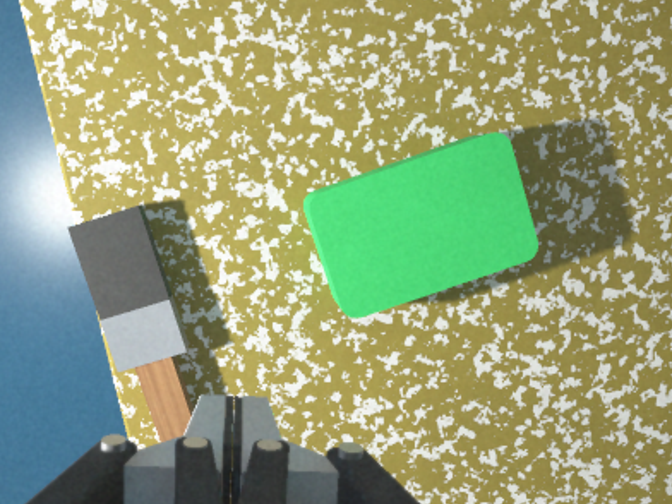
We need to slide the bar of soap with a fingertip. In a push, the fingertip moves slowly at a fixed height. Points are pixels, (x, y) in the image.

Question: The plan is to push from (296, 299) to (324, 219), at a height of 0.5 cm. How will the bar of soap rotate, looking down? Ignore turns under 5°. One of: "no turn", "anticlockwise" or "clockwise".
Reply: clockwise
